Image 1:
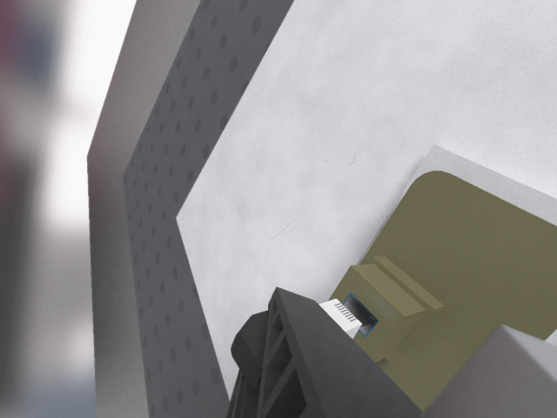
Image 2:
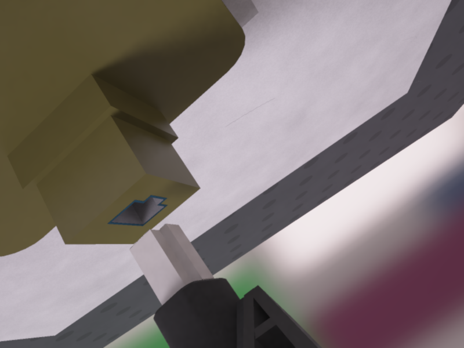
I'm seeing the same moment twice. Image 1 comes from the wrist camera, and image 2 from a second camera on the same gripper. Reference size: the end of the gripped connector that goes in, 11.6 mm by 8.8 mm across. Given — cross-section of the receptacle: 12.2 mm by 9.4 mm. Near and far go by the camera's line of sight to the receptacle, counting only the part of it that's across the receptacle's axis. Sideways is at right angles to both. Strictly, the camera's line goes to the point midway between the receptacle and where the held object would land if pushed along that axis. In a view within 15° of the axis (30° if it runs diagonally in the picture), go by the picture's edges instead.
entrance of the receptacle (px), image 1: (357,314)
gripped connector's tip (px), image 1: (344,317)
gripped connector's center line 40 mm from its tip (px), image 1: (248,358)
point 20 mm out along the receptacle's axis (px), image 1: (320,324)
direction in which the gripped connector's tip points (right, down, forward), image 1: [0.73, 0.00, 0.68]
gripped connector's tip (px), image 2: (155,239)
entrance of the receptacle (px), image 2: (139,213)
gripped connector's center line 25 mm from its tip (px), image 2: (217,337)
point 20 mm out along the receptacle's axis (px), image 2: (182,289)
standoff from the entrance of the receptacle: 7.3 mm
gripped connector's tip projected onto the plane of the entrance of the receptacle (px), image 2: (140,213)
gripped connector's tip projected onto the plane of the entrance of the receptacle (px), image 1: (357,314)

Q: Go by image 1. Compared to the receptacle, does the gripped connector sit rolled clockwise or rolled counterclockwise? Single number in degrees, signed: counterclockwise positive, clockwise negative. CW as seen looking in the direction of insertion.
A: 2

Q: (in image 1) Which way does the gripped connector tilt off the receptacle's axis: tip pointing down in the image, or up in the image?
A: up

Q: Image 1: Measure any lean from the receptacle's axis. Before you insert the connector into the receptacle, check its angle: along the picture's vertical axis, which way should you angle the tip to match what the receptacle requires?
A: Down

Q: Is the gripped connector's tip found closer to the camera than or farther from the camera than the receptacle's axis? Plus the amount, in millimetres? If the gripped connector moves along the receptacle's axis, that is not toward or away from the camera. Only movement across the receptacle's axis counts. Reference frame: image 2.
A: 0.0 mm
